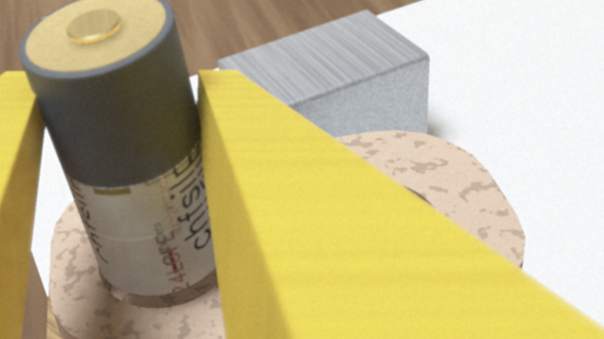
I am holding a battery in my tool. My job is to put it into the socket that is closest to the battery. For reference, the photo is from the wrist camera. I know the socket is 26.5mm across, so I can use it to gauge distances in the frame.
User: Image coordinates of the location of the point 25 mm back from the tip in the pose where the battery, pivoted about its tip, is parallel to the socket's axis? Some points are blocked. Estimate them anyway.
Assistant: (142, 144)
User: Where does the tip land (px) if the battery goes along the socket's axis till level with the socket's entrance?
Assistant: (165, 260)
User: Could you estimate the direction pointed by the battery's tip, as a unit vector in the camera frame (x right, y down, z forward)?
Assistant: [0.24, 0.79, 0.56]
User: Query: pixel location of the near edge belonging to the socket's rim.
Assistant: (173, 306)
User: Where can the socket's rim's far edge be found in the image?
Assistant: (154, 213)
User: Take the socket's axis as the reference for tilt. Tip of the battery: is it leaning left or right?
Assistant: Right.
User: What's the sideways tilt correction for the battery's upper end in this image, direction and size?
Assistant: Right, 4°
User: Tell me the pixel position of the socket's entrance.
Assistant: (163, 256)
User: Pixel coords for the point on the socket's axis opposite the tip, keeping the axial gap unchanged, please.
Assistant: (160, 241)
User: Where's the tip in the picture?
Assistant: (162, 245)
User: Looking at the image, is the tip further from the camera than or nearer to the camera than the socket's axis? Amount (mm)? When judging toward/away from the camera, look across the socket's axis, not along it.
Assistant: 1 mm nearer
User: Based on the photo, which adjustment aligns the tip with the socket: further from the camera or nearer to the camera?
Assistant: further
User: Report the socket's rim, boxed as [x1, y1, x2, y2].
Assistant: [98, 211, 230, 308]
